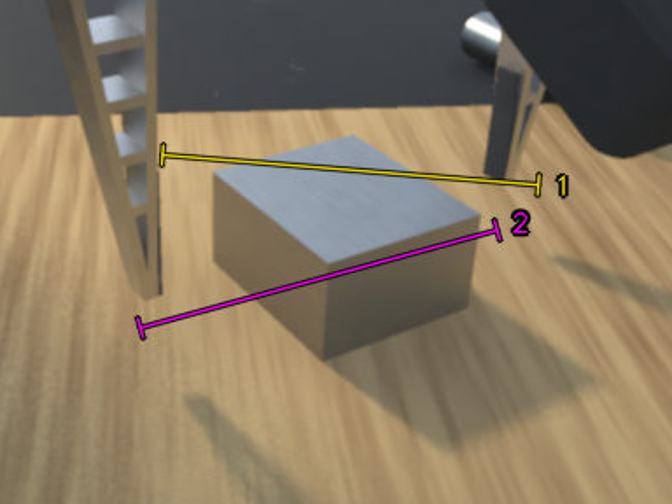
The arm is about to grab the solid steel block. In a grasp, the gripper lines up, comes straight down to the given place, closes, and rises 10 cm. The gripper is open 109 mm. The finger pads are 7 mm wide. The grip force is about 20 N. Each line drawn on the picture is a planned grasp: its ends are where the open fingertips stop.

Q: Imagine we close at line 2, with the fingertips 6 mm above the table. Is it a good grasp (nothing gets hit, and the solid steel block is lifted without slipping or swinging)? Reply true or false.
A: true
